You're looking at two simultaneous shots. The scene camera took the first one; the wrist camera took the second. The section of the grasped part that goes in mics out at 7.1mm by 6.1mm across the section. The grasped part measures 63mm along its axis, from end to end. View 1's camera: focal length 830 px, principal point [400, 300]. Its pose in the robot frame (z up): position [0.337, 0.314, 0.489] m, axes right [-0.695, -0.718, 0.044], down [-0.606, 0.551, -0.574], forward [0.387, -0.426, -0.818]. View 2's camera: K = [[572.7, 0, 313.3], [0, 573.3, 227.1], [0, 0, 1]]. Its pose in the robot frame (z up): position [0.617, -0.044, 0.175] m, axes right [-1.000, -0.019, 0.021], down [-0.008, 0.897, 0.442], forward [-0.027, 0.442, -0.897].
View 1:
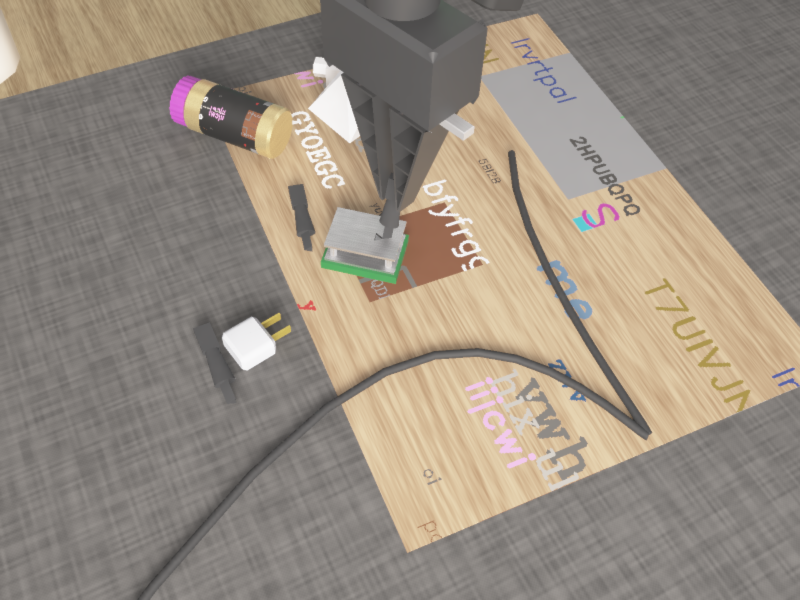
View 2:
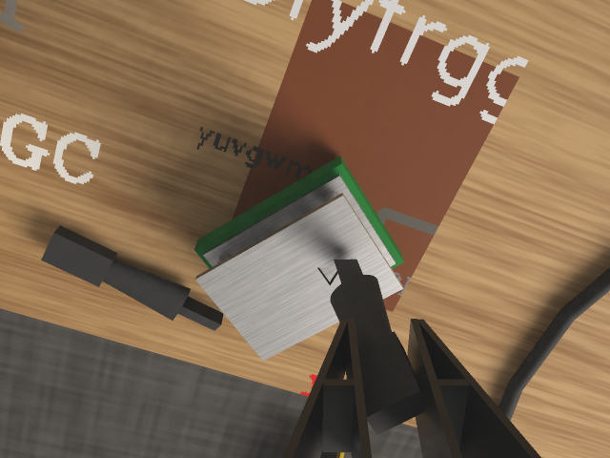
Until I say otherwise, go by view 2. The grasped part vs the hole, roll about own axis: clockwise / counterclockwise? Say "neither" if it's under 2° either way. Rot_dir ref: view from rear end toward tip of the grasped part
Clockwise
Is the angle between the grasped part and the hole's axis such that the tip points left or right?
Left
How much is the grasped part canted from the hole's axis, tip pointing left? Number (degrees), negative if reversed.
6
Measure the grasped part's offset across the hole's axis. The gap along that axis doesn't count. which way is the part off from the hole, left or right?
right
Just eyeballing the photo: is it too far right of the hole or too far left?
It's too far right.
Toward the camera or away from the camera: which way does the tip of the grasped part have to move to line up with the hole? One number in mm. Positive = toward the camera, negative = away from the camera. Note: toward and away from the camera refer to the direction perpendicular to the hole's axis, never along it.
-3.4
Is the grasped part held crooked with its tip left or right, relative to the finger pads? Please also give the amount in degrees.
Left, 7°
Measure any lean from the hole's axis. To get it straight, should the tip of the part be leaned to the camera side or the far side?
Lean it 2° to the camera side.
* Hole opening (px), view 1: [378, 237]
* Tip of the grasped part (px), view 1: [386, 236]
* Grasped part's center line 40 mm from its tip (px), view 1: [393, 200]
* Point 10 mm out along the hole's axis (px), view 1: [378, 228]
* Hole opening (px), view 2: [329, 273]
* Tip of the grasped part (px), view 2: [344, 265]
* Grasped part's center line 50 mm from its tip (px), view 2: [382, 370]
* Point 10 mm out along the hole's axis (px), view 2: [331, 291]
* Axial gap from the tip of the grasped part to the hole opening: 1.8 mm
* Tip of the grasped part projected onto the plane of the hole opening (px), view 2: [344, 262]
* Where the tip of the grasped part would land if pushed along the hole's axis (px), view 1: [386, 237]
